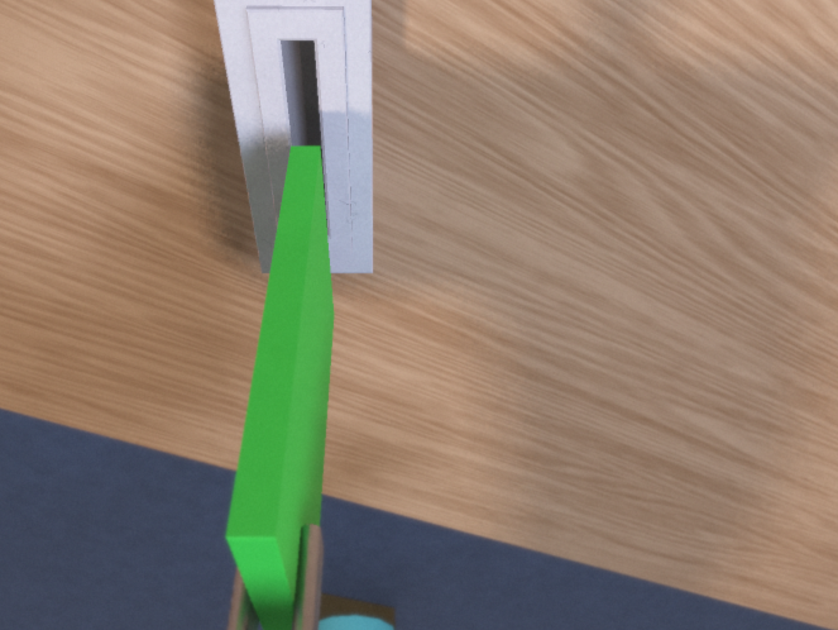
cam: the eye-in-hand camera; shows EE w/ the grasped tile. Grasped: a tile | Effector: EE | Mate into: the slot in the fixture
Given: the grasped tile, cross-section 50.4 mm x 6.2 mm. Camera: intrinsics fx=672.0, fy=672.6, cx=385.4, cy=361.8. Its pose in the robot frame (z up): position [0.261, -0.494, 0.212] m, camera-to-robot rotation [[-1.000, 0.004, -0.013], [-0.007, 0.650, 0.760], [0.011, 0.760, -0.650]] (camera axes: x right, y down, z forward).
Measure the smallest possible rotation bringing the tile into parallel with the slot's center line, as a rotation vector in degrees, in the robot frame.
[0, -1, 0]
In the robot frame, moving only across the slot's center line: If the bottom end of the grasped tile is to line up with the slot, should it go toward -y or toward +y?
-y
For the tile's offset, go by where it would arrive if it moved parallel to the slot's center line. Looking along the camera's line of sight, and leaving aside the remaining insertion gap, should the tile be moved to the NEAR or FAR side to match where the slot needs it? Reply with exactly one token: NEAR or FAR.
NEAR
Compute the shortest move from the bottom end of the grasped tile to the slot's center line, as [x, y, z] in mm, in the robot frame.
[1.8, -14.0, 0.0]
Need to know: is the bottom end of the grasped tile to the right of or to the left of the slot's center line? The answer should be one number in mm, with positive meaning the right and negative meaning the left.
4.0
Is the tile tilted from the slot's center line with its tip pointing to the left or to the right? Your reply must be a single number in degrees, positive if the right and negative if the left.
1
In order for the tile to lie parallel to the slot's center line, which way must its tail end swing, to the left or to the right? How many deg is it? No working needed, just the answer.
right, 1°
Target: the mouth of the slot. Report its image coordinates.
x=307, y=151
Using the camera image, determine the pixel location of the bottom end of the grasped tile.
x=315, y=240
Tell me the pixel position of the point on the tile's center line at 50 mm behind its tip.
x=297, y=409
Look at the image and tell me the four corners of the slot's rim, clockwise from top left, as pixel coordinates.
x=280, y=42, x=314, y=42, x=328, y=237, x=301, y=237
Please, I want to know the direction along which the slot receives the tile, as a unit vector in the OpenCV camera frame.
[-0.01, -0.76, 0.65]
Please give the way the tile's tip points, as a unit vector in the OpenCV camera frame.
[0.00, -0.76, 0.65]
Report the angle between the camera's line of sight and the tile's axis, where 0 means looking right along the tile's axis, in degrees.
40°
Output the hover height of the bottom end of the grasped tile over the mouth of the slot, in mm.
15.7 mm
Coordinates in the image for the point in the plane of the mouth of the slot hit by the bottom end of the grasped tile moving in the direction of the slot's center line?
x=318, y=200
